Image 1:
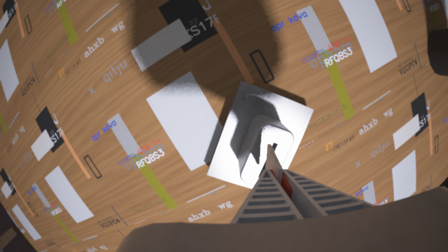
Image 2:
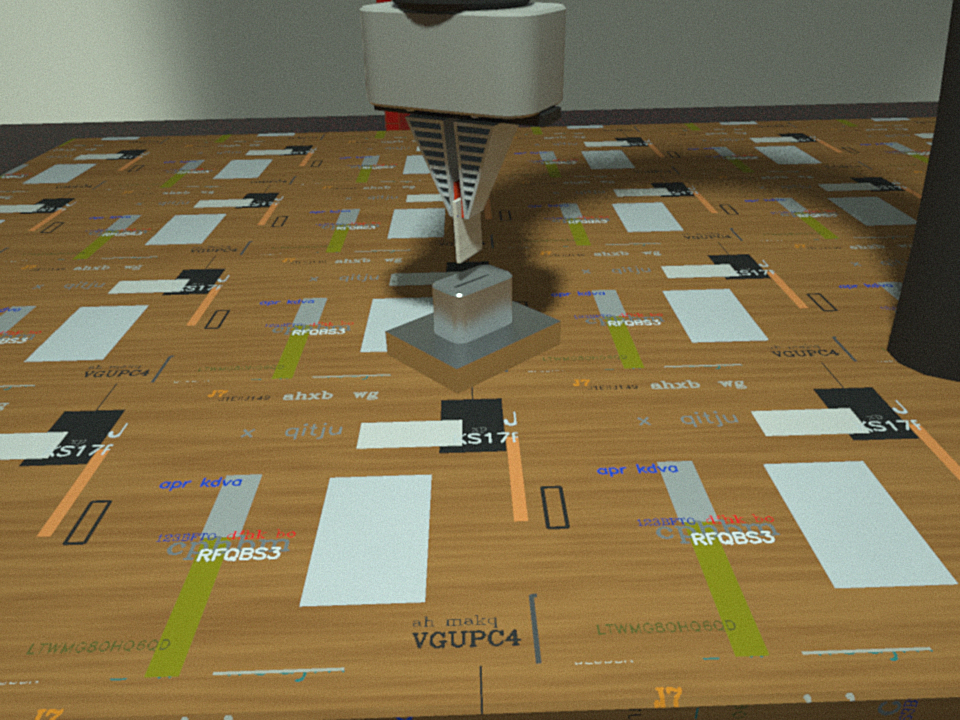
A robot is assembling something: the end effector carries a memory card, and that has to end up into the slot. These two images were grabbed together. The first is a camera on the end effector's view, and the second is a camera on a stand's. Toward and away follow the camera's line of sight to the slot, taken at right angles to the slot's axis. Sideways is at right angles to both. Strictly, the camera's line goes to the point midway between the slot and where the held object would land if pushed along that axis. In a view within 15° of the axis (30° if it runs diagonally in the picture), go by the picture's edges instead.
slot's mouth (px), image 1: (267, 161)
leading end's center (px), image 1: (267, 164)
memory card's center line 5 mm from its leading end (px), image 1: (268, 167)
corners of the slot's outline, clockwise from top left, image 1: (273, 143), (277, 144), (262, 177), (258, 176)
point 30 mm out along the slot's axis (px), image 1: (278, 185)
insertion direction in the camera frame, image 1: [0.01, -0.25, 0.97]
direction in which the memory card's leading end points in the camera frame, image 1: [0.06, -0.23, 0.97]
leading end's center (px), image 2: (469, 255)
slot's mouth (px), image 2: (471, 280)
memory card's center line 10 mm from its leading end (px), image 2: (468, 237)
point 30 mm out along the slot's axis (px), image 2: (470, 225)
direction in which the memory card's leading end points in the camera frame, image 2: [0.05, 0.89, 0.45]
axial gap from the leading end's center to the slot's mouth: 11.9 mm
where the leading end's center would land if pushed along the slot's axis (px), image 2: (470, 276)
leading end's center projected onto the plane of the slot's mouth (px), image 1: (263, 155)
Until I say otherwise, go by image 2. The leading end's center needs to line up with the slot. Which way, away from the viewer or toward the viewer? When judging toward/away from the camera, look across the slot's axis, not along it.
toward
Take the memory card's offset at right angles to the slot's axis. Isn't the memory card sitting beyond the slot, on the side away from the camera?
Yes
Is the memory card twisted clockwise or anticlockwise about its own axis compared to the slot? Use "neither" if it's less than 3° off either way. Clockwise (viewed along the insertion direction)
anticlockwise
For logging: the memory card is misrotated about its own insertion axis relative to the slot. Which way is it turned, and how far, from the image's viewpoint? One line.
counterclockwise 19 degrees
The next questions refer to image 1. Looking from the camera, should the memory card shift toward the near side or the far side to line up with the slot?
Far side
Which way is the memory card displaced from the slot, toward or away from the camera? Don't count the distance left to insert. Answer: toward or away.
toward
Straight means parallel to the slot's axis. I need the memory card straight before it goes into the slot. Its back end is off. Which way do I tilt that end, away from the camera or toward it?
Away from the camera.
